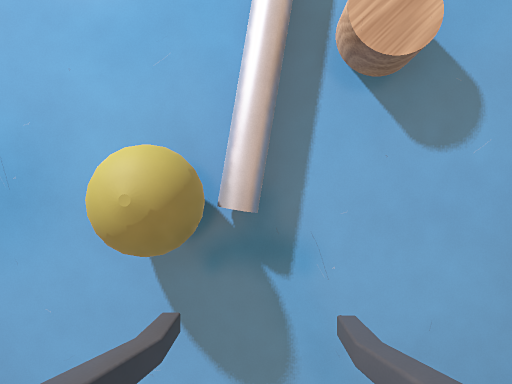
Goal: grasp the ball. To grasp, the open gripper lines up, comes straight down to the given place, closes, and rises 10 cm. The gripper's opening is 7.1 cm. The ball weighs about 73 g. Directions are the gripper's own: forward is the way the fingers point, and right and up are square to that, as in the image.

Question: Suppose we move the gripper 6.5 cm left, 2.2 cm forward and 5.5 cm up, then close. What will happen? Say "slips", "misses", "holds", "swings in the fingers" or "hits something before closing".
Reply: holds

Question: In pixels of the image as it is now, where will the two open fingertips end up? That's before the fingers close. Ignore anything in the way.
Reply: [72, 200] and [204, 201]

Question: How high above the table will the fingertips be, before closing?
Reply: 3.8 cm

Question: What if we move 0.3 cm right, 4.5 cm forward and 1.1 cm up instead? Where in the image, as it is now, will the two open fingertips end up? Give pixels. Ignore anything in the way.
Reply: [204, 275] and [323, 277]

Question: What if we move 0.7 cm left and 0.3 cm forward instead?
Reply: [167, 320] and [320, 323]
